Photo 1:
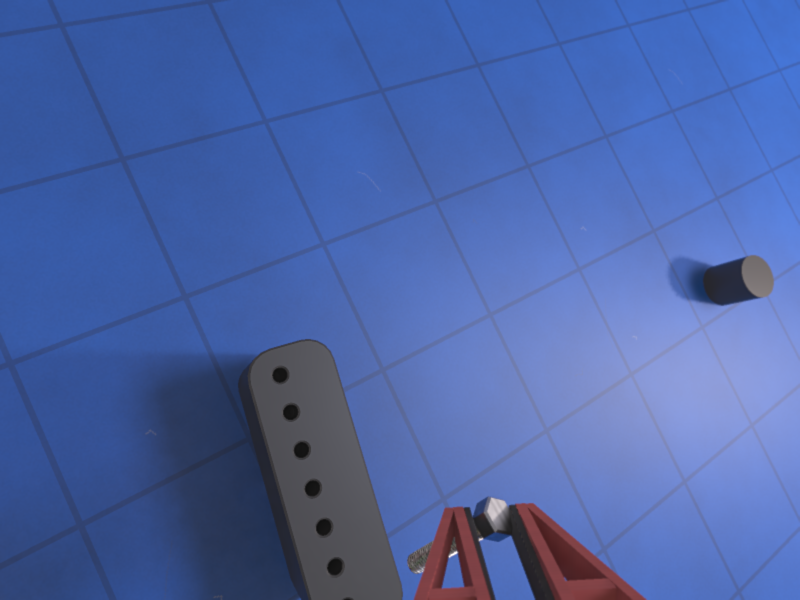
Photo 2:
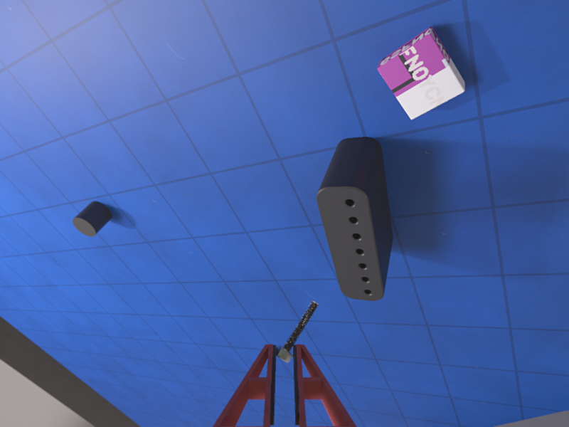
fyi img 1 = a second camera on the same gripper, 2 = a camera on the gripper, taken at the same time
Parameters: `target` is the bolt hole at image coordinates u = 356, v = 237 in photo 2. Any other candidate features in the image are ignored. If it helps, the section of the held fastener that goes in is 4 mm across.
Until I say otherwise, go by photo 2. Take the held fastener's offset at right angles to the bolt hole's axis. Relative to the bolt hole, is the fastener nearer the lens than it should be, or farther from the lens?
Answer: Farther

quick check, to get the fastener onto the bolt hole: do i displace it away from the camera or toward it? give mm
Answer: toward the camera, 0.8 mm

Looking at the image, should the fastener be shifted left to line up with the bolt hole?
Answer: No

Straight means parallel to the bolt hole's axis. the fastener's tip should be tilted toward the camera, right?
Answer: no

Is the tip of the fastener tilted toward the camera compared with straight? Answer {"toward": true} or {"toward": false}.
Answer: {"toward": true}

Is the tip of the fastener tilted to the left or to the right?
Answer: The tip is tilted to the right.

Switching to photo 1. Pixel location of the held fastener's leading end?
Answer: (414, 563)

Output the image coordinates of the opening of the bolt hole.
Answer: (323, 527)

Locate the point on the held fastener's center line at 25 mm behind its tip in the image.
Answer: (496, 517)

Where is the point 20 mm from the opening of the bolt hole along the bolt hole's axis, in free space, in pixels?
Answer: (341, 544)

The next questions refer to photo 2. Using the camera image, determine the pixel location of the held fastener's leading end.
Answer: (316, 302)

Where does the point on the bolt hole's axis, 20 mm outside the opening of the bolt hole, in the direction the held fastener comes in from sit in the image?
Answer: (348, 267)

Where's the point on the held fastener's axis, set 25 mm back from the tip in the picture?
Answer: (282, 355)

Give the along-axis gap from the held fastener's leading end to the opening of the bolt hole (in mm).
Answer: 42.8 mm

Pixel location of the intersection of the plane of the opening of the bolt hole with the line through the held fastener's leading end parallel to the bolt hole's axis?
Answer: (338, 232)

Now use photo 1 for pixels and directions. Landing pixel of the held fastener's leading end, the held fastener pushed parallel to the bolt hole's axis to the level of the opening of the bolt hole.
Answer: (357, 523)

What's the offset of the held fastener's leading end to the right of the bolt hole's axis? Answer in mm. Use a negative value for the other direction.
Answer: 9.3

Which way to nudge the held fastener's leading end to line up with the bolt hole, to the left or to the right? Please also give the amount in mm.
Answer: left, 9.3 mm

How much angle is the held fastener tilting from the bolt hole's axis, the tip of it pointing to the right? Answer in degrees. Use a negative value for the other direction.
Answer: -17

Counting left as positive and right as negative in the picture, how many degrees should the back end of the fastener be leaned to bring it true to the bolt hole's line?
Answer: 17°
